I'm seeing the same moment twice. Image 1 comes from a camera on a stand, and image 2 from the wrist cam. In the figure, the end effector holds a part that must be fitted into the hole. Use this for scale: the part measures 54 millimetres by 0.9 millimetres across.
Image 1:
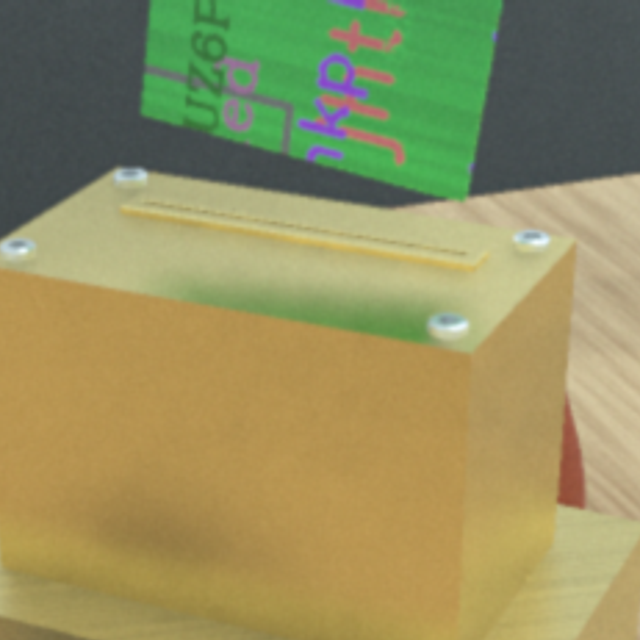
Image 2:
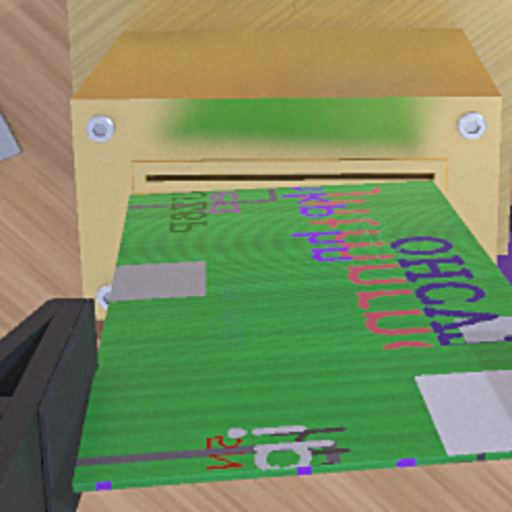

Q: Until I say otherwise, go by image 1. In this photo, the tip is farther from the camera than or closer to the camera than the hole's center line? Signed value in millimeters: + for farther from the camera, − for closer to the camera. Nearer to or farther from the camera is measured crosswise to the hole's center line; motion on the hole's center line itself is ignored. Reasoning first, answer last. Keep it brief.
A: Image 1: tip at (299, 156), hole at (299, 226)
Image 2: tip at (283, 189), hole at (289, 177)
Let g be the gap along the axis, d the offset away from image 1's camera, and s the offset to the right in image 1
s ≈ 0.1 mm
In image 1 it looks 10.2 mm out along the axis: 0.94 g + 0.35 d = 10.2
In image 2 it looks 2.1 mm out along the axis: 0.37 g - 0.81 d - 0.46 s = 2.1
Solving: g = 10.1 mm, d = 2.0 mm
=> 2.0
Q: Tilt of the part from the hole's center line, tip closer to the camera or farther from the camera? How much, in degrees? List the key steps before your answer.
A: Tip at (299, 156)
20 mm back along its center line: (316, 22)
If it were straight, that would be at (298, 21)
The difference has a component of 0.7 px farther from the camera
At about 1.88 px/mm, that's 0.7 / 1.88 = 0.4 mm
Its rear end leans asin(0.4 / 20) = 1° that way, so its tip points closer to the camera
=> closer, 1°
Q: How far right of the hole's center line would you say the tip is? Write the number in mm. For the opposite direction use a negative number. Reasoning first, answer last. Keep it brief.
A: Tip at (299, 156), hole at (299, 226)
Gap along the axis ≈ 10.1 mm
Pushed straight in, it lands at (299, 221)
Its miss has a component of 0.4 px right
Scale that way ≈ 6.51 px/mm
Offset = 0.4 / 6.51 = 0.1 mm
=> 0.1
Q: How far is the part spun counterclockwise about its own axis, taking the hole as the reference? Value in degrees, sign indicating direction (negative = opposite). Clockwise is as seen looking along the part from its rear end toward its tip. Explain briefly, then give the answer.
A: Across its tip, its midline runs from (150, 116) to (455, 199)
Matched to the hole, that would run from (150, 116) to (455, 199)
So it's rolled about 0°
=> 0
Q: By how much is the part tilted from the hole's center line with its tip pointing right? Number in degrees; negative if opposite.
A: -8
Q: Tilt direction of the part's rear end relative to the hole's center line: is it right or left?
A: right
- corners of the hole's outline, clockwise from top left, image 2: (150, 175), (428, 173), (428, 179), (150, 182)
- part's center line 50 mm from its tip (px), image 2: (315, 308)
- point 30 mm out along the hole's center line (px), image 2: (284, 248)
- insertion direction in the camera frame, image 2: [0.01, -0.23, 0.97]
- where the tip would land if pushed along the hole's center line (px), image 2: (285, 168)
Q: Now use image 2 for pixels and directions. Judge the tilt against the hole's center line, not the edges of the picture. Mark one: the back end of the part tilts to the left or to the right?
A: right
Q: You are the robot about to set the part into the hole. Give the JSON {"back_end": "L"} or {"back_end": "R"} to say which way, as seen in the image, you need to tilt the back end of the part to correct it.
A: {"back_end": "L"}
